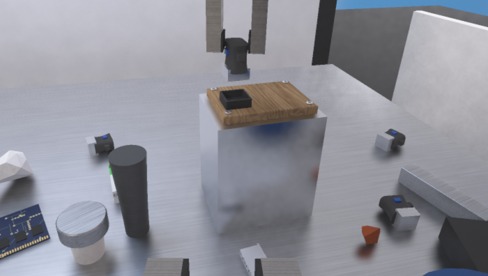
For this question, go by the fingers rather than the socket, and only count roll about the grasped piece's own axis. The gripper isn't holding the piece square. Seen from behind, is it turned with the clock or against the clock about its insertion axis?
It's turned against the clock.

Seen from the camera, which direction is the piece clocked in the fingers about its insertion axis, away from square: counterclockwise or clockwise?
counterclockwise

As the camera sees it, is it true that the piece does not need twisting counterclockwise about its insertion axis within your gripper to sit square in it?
Yes
